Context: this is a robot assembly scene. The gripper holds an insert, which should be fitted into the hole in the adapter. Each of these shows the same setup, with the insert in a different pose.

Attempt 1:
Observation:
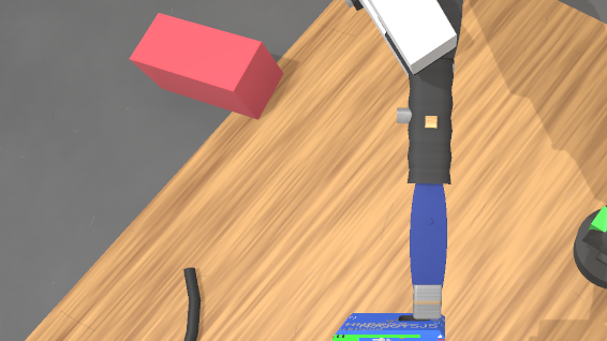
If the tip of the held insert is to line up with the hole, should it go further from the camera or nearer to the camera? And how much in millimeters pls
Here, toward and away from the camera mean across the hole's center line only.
further, 3.4 mm
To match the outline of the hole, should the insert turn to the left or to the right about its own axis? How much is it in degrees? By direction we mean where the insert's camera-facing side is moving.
left, 5°
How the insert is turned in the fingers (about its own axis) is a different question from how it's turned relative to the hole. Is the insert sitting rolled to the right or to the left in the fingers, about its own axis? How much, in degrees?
right, 5°
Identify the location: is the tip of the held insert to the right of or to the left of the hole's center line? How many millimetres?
right, 3.4 mm
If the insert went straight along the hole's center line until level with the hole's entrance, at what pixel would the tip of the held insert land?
[426, 321]

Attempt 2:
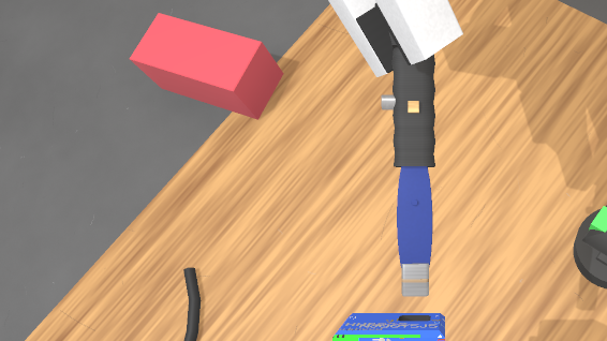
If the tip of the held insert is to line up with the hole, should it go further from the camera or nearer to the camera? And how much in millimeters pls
nearer, 3.4 mm
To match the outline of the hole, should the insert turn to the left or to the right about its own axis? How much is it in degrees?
left, 2°
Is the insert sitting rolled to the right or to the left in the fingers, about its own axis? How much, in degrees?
left, 24°
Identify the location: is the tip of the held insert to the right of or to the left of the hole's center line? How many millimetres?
right, 0.3 mm
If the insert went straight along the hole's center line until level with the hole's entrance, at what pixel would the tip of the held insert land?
[415, 315]

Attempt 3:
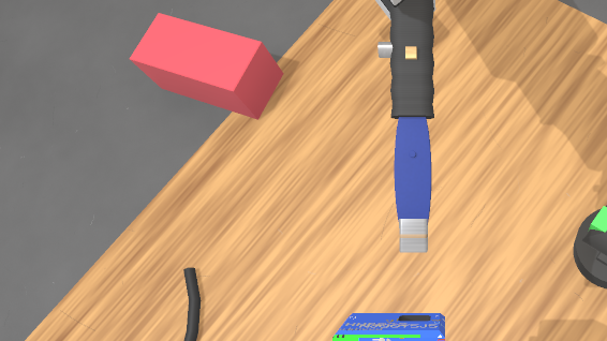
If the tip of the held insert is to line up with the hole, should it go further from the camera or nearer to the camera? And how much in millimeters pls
nearer, 0.1 mm
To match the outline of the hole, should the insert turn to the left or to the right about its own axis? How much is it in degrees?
0°
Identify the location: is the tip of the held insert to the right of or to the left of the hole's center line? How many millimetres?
left, 0.1 mm
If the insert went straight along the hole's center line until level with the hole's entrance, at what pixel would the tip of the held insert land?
[414, 318]

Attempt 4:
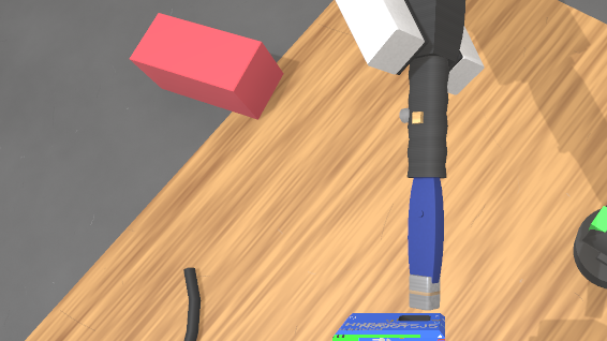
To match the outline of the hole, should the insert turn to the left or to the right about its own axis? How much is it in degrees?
right, 38°
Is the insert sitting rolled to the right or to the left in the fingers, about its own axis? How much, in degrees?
right, 2°
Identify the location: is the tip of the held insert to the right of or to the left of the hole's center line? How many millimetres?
right, 2.7 mm
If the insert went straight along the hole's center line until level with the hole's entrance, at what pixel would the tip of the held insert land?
[424, 318]
